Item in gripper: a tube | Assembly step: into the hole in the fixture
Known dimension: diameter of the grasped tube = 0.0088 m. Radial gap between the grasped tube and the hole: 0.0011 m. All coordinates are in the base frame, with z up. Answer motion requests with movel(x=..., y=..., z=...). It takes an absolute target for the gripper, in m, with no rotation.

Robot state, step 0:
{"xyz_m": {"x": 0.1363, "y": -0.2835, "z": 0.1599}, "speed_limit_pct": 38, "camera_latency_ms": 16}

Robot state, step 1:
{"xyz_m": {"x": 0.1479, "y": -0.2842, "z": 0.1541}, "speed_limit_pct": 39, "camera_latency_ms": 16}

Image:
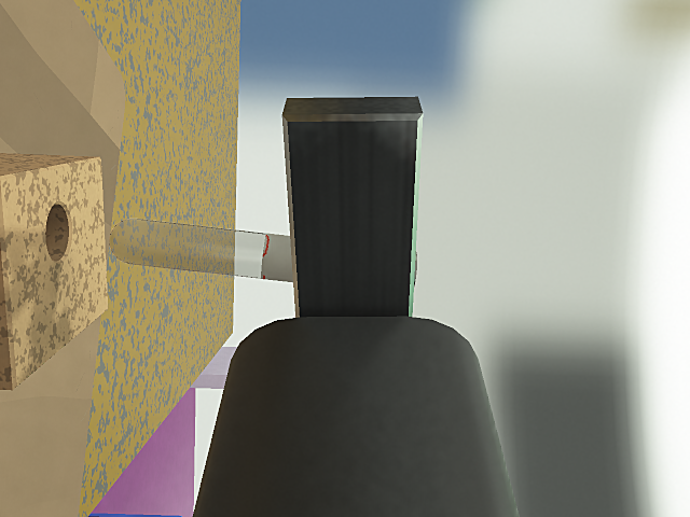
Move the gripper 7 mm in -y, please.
movel(x=0.1479, y=-0.2912, z=0.1541)

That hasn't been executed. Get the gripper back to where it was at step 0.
movel(x=0.1363, y=-0.2835, z=0.1599)

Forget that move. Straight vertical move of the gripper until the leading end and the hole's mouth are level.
movel(x=0.1479, y=-0.2842, z=0.1439)
